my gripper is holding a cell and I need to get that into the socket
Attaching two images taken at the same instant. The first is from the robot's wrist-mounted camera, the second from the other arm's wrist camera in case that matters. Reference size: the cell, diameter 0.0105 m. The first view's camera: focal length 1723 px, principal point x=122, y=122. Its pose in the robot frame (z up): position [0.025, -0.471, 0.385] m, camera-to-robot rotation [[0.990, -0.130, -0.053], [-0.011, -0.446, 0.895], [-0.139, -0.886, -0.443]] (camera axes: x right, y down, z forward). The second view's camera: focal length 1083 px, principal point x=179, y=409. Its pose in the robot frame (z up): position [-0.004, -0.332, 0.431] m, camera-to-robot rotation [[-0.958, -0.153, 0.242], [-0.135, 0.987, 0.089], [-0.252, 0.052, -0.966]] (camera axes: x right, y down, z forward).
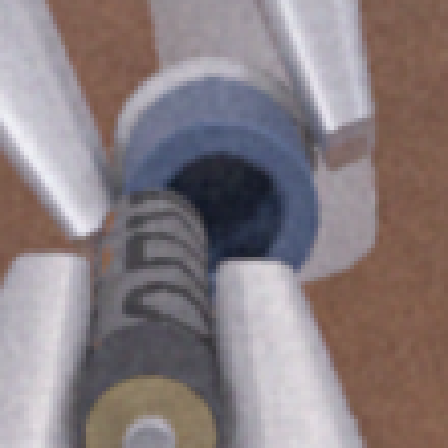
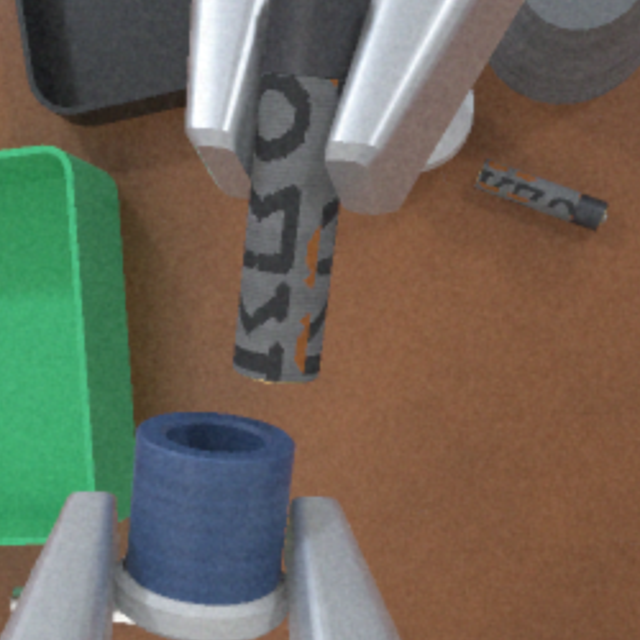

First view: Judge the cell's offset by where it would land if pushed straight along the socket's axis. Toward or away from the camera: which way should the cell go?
Away from the camera

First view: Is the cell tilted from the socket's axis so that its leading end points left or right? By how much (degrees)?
0°

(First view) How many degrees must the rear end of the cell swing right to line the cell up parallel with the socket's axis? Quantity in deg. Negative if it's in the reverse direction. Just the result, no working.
0

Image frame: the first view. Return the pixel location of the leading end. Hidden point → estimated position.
x=151, y=239

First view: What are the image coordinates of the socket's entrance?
x=221, y=217

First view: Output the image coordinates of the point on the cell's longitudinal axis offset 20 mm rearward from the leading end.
x=150, y=315

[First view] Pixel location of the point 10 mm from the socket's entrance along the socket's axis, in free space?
x=224, y=249

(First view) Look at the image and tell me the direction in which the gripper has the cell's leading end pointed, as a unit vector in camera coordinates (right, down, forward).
[0.02, -0.26, 0.97]

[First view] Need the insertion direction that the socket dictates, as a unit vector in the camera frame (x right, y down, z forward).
[0.02, -0.26, 0.97]

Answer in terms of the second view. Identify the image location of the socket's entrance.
x=216, y=434

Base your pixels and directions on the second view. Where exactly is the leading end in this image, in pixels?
x=275, y=373

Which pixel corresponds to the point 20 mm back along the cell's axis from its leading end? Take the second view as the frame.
x=293, y=207

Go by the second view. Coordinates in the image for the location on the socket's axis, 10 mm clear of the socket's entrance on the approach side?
x=223, y=357

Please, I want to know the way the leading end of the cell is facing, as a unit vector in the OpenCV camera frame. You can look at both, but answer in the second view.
[-0.08, 0.96, 0.28]

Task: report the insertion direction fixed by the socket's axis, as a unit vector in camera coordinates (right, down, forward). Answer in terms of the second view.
[-0.08, 0.96, 0.28]

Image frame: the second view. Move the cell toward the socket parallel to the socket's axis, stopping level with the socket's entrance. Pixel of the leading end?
x=267, y=446

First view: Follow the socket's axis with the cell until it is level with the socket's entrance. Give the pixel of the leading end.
x=151, y=210
